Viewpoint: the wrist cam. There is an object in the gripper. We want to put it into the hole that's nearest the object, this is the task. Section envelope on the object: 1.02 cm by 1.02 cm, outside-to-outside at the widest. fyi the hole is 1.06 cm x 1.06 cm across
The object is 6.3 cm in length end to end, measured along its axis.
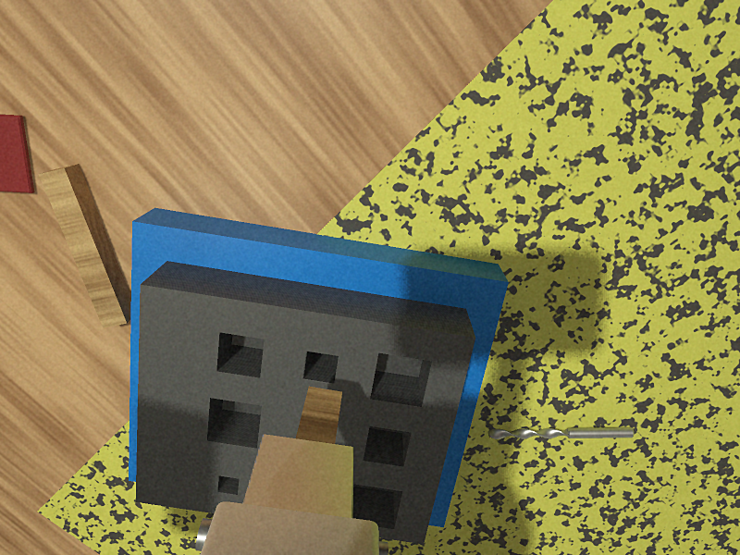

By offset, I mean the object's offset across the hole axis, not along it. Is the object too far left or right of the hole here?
right
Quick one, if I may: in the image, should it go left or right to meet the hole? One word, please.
left
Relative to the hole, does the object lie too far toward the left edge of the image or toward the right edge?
It lies too far toward the right edge.
